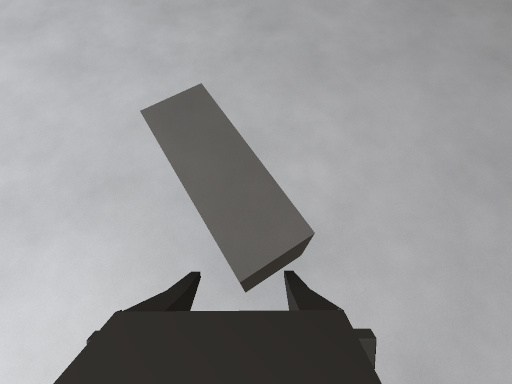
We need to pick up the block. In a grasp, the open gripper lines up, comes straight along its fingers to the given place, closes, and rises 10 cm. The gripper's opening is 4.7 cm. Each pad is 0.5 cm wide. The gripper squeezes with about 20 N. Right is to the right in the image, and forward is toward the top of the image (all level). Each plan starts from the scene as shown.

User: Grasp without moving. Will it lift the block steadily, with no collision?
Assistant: No

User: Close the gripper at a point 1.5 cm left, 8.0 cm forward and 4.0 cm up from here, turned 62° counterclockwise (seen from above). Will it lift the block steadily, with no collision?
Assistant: No.
